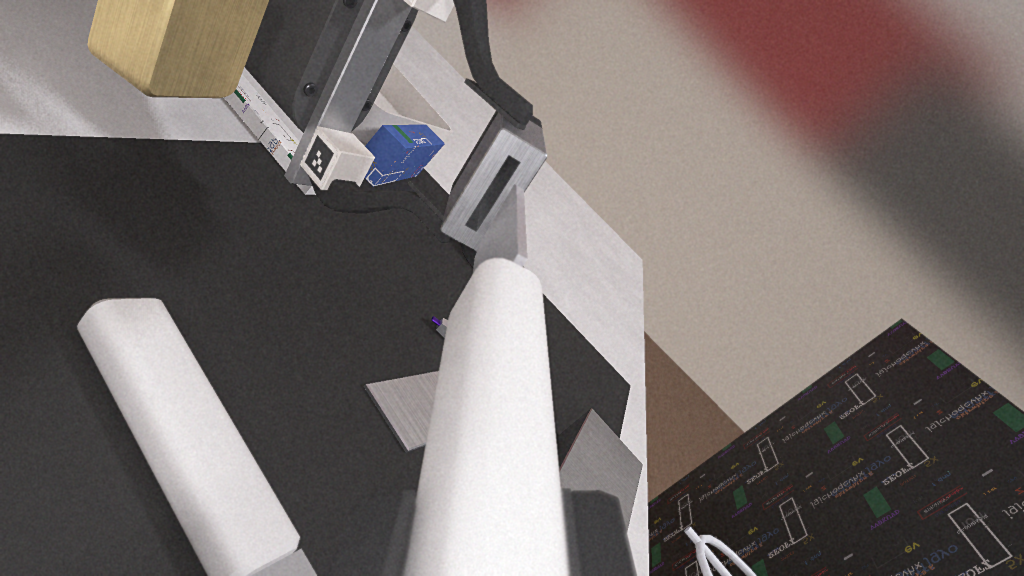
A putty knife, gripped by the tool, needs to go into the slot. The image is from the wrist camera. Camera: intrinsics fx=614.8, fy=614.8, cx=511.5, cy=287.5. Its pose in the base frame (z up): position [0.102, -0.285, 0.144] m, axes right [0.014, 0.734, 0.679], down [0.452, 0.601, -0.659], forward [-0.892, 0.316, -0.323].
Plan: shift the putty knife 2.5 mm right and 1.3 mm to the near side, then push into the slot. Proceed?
No. That move goes the wrong way. Twist the putty knife 3° clockwise, as seen from its rear end. Move the putty knife 2.5 mm left and 1.3 mm to the near side. Then push it straight in.
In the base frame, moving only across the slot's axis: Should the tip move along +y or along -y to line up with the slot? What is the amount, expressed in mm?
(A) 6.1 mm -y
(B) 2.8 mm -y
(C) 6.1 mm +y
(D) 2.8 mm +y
B
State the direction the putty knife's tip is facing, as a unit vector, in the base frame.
[-1.00, 0.00, 0.02]
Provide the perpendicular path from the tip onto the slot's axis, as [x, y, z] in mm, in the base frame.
[0.0, -2.8, -0.5]
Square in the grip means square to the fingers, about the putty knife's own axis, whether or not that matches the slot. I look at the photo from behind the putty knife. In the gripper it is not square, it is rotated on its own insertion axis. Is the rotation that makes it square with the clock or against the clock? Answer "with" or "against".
against
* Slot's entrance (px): (492, 194)
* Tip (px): (499, 213)
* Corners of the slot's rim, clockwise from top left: (508, 154), (520, 162), (476, 232), (464, 225)
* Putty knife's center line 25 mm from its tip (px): (497, 250)
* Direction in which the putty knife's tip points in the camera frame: [0.00, -0.47, 0.88]
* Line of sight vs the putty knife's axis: 21°
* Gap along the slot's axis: 11.8 mm
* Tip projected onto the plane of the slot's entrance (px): (500, 199)
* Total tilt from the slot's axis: 0°
